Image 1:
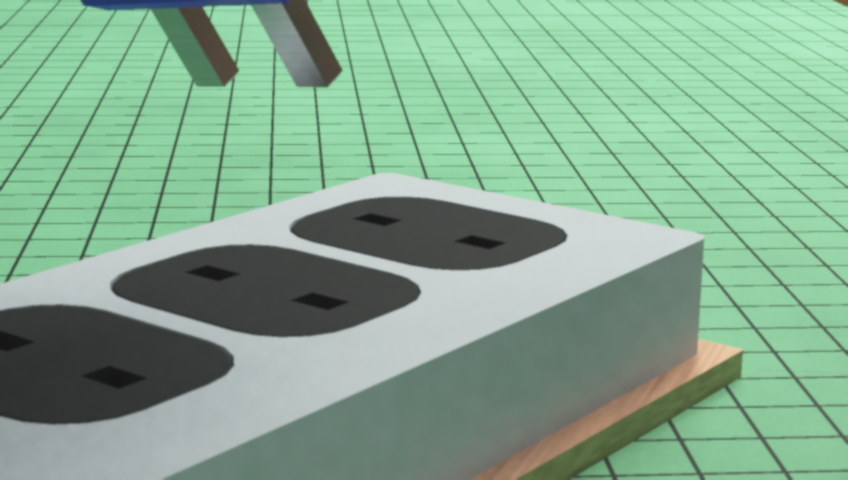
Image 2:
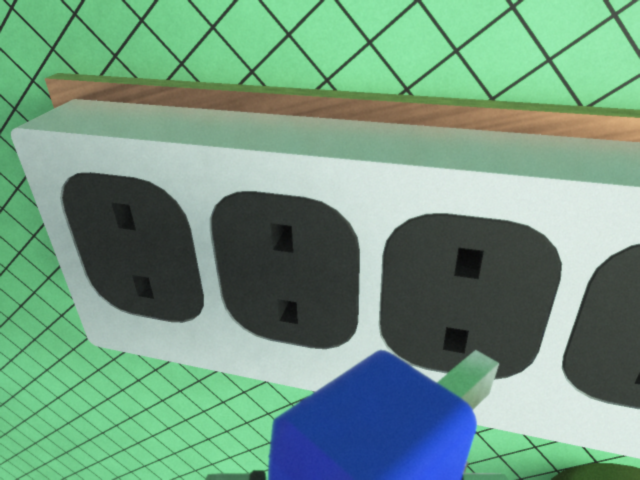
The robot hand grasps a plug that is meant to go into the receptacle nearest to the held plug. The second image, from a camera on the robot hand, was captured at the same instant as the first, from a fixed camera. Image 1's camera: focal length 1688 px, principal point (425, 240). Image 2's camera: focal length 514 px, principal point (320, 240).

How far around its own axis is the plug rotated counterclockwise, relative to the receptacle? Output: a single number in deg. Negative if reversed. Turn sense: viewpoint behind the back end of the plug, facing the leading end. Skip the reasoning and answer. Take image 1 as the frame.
-2
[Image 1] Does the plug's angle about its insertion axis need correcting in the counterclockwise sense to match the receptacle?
Yes.
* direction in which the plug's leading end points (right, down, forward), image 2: [0.70, -0.28, 0.65]
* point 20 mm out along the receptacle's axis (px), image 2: (456, 372)
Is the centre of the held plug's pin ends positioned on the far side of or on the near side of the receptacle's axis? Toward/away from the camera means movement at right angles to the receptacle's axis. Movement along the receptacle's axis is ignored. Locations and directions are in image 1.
far side
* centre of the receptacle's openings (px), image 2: (461, 304)
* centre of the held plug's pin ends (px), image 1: (268, 81)
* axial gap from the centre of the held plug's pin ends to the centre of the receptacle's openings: 31.1 mm
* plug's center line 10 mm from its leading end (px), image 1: (237, 26)
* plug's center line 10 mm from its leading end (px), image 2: (436, 453)
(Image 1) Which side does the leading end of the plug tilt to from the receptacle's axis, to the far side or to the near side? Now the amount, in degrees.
17 deg to the far side
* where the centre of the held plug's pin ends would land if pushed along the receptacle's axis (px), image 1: (271, 281)
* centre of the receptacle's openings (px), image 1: (265, 286)
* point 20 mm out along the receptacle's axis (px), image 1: (263, 158)
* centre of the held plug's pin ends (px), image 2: (469, 420)
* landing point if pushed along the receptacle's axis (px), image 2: (474, 302)
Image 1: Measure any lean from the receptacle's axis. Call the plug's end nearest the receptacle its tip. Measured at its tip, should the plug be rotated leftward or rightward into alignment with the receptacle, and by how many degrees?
Leftward, 26°
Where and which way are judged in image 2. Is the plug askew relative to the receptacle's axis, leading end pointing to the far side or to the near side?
far side
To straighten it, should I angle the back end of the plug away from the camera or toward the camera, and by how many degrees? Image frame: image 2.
Away from the camera, 13 degrees
